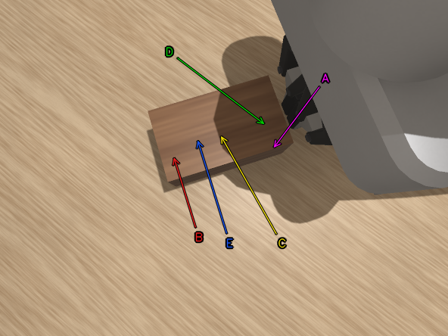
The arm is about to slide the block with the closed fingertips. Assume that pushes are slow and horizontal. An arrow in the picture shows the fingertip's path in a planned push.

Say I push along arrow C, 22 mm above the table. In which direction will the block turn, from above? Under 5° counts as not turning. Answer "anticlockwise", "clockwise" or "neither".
neither
